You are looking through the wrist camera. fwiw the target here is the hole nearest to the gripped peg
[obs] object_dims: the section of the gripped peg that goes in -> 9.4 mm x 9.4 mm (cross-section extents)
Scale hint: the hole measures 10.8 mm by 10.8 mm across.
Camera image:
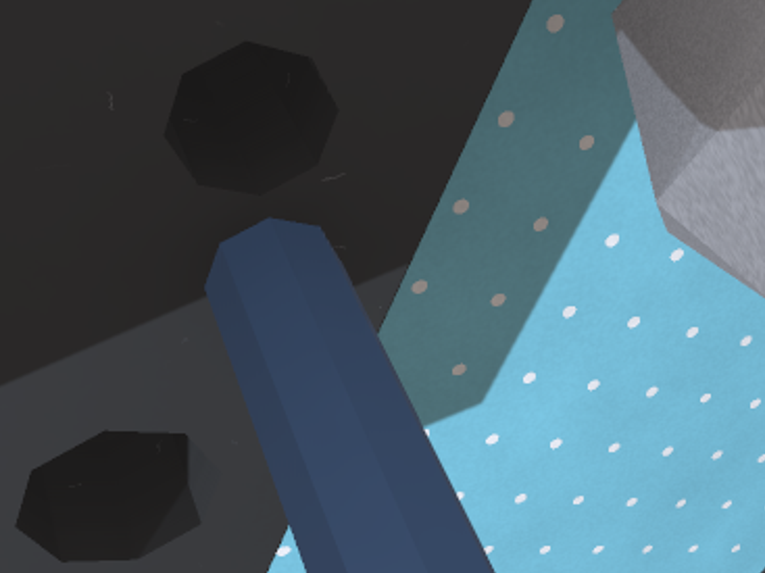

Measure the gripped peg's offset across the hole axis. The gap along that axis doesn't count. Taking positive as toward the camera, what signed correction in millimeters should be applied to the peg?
+11.9 mm
